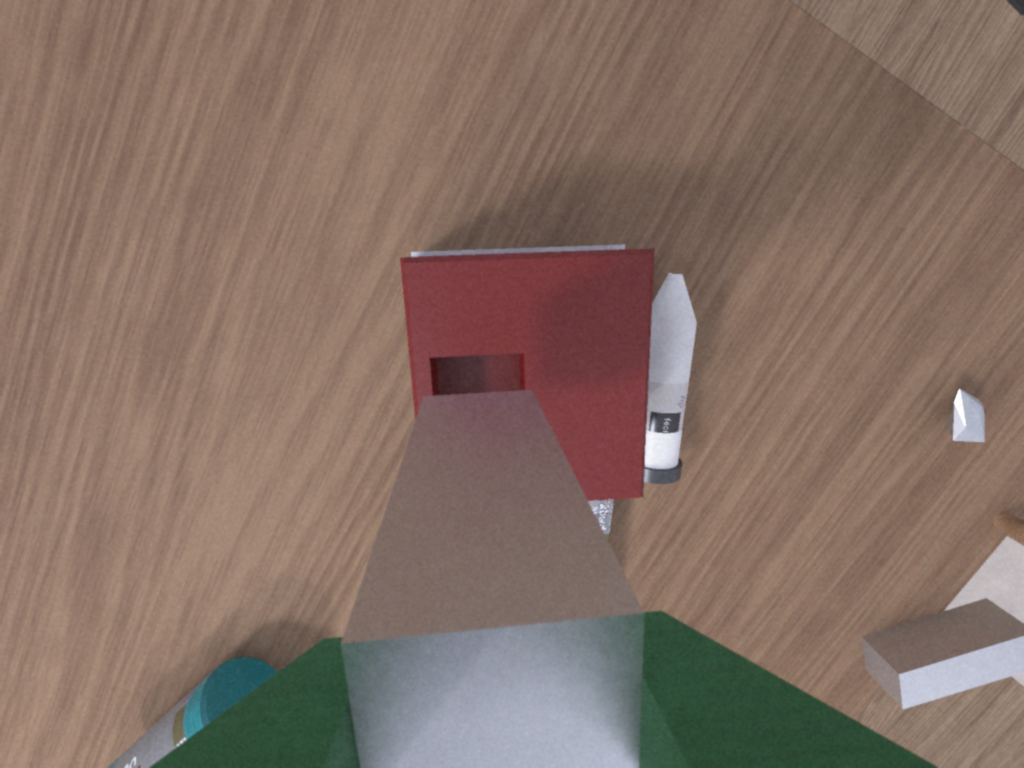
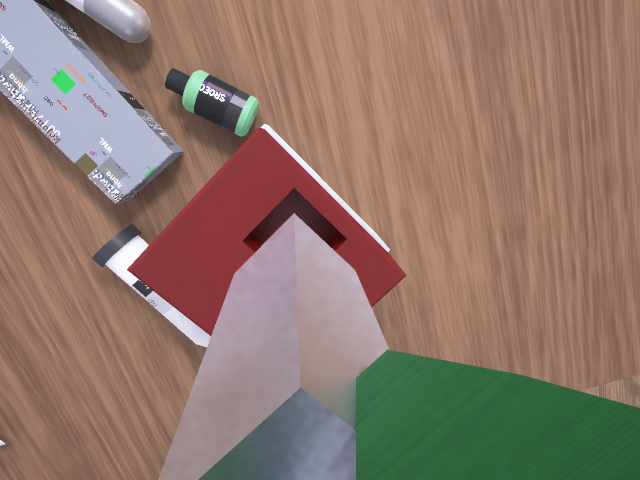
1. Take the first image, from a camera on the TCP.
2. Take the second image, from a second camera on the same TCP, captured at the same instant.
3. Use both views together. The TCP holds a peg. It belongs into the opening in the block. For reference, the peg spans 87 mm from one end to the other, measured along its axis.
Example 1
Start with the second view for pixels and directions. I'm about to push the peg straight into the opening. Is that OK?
Yes. It's lined up and straight, so guide it straight in.
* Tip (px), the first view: (481,443)
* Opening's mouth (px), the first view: (479,400)
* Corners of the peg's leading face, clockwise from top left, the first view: (423,396), (532,389), (535,487), (432,496)
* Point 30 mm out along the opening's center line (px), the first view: (479,430)
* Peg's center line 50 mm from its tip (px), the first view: (488,544)
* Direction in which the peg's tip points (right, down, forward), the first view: [-0.09, -0.25, 0.97]
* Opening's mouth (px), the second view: (295,240)
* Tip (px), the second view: (295,271)
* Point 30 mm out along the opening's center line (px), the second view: (296,261)
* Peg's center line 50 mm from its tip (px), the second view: (297,355)
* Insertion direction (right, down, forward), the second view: [-0.07, -0.27, 0.96]
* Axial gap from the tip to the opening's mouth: 40.7 mm
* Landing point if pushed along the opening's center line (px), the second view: (294,240)
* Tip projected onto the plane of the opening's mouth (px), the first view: (480,400)
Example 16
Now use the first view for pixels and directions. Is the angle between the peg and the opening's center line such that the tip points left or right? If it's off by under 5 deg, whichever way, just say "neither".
neither
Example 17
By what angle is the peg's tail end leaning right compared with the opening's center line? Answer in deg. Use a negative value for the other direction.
1.2
